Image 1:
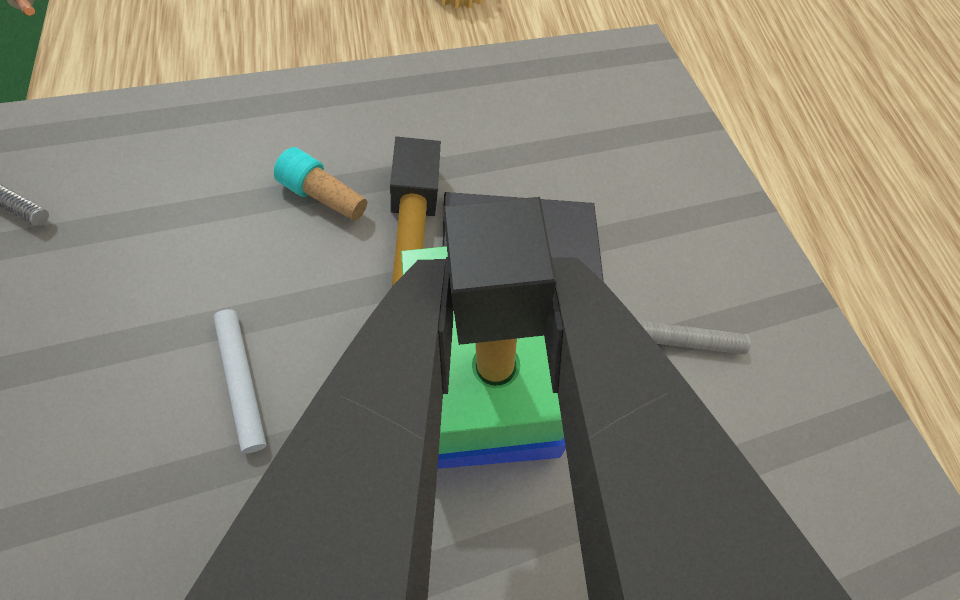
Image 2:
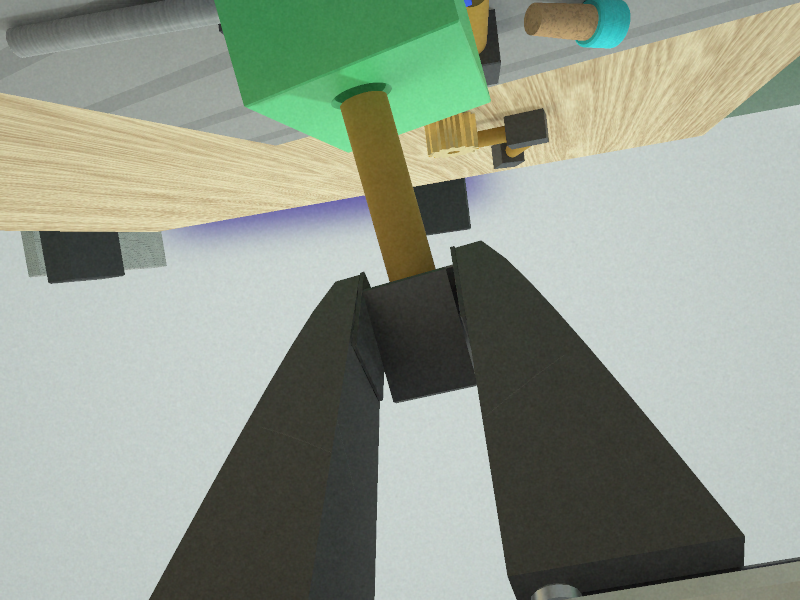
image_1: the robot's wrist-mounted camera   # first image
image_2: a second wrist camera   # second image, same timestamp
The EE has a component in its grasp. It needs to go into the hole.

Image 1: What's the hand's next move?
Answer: It's lined up and straight, so push it straight in.
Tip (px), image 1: (495, 363)
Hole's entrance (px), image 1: (496, 364)
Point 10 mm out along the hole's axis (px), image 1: (496, 353)
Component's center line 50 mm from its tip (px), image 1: (496, 291)
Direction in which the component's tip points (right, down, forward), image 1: [0.02, 0.44, 0.90]
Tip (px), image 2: (363, 101)
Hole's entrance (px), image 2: (361, 96)
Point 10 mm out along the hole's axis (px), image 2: (372, 136)
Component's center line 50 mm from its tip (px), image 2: (418, 297)
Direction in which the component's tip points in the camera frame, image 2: [-0.27, -0.96, -0.04]
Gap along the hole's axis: 1.3 mm
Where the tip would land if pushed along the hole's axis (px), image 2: (362, 96)
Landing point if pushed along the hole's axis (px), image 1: (495, 364)
